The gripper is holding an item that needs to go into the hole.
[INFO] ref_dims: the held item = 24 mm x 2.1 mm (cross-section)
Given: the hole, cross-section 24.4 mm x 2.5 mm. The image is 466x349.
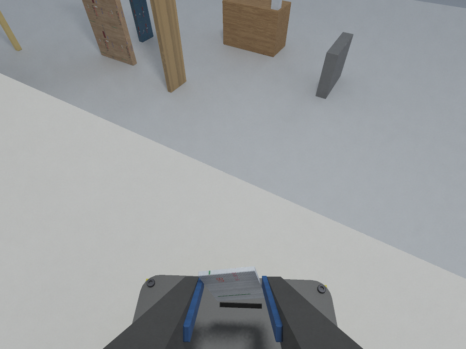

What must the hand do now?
Tilt the item's top 13 degrees right, pivoting on its bottom. Move the item 4.7 mm away from the camera. Then push it straight in.
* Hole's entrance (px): (240, 305)
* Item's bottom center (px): (241, 297)
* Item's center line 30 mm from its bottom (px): (227, 273)
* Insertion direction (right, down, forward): [0.00, 0.66, 0.75]
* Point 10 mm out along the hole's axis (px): (241, 299)
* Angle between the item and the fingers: 44 degrees
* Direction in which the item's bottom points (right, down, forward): [0.22, 0.66, 0.72]
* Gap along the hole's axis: 28.2 mm
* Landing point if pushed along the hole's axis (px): (240, 313)
